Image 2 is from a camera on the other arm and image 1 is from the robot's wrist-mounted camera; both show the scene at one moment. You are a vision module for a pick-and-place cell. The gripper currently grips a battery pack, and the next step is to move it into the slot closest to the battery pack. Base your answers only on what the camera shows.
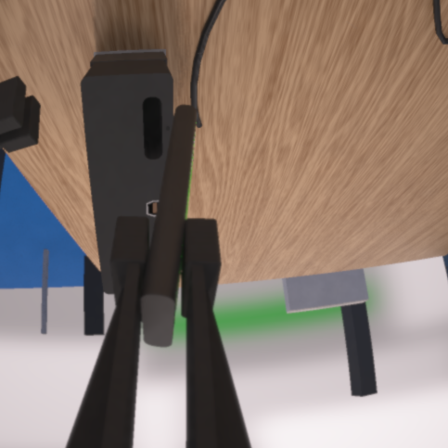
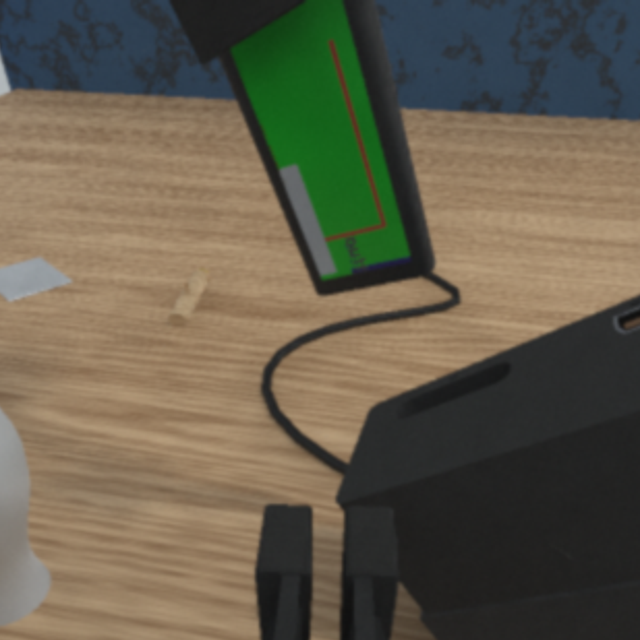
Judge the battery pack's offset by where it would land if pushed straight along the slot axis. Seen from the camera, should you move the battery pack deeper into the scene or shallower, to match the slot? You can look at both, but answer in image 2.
Shallower
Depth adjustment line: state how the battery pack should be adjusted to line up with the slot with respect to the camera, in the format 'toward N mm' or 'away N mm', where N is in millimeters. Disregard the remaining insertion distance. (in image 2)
toward 14.2 mm
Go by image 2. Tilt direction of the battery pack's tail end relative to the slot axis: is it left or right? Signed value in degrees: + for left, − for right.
-11
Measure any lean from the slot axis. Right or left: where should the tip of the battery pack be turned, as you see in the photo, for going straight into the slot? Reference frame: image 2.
right
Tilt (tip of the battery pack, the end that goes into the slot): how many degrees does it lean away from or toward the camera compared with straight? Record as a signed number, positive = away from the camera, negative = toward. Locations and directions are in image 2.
17°
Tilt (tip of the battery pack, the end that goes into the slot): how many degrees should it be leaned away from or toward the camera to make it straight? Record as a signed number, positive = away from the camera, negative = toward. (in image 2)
-17°
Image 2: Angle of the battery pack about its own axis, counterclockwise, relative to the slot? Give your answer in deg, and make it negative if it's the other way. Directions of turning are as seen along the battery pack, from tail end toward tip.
-2
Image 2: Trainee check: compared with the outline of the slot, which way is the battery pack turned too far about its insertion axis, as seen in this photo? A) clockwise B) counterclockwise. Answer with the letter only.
A
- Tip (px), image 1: (184, 137)
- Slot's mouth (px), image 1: (152, 129)
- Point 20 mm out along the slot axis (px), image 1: (154, 142)
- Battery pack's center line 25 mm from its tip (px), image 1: (179, 176)
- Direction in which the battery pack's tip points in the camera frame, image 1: [0.13, -0.73, 0.67]
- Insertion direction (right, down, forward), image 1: [-0.05, -0.50, 0.86]
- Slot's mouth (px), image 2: (450, 391)
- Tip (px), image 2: (373, 277)
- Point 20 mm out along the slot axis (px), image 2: (414, 331)
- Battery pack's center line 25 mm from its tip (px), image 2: (344, 186)
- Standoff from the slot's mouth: 3.39 cm
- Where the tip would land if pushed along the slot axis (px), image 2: (433, 376)
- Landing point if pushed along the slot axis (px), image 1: (177, 115)
